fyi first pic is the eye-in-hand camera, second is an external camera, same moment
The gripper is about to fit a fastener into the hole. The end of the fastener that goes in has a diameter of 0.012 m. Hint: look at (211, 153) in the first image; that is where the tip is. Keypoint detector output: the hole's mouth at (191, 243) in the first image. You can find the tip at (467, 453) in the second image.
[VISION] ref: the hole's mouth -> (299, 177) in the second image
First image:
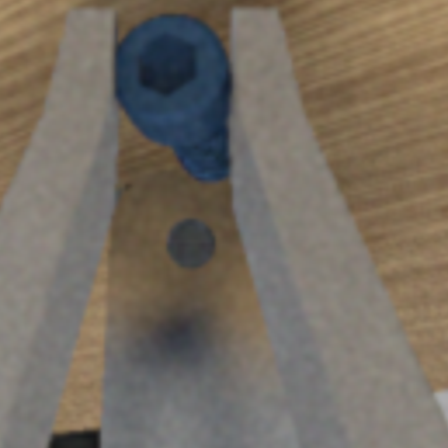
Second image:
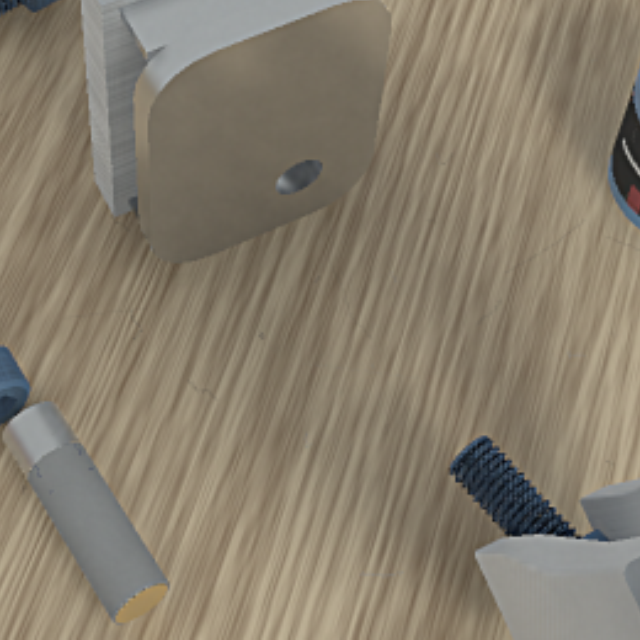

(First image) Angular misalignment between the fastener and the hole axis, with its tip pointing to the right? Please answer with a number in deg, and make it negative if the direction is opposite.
11.5

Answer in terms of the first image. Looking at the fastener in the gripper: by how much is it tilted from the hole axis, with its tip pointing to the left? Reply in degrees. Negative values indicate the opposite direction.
-11.5

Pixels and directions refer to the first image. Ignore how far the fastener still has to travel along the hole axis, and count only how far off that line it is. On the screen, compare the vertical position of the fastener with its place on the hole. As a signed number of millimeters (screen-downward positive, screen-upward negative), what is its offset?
+4.5 mm

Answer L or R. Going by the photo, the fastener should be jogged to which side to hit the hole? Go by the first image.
L

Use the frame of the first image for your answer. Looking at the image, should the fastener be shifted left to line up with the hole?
Yes
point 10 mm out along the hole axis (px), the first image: (191, 232)
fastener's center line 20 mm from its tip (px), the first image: (191, 114)
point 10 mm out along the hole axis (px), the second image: (318, 208)
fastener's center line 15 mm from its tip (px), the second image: (516, 506)
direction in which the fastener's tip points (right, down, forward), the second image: [-0.62, -0.63, 0.48]
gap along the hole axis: 81.5 mm
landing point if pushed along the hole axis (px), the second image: (290, 170)
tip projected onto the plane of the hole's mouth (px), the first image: (201, 261)
